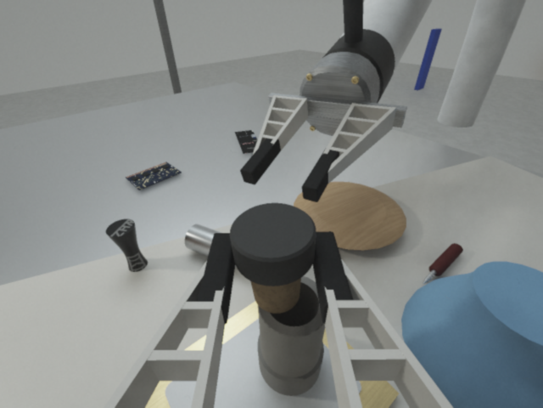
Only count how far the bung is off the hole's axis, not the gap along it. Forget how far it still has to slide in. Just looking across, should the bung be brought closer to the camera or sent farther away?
closer
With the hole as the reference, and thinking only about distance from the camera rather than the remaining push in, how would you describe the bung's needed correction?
Closer to the camera
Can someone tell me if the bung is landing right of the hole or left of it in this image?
It's landing left of it.
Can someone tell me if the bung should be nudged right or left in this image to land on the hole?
It should be nudged right.
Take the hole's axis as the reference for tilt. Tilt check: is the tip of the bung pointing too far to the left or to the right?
right
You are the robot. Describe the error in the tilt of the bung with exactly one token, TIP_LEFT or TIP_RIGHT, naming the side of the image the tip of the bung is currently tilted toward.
TIP_RIGHT
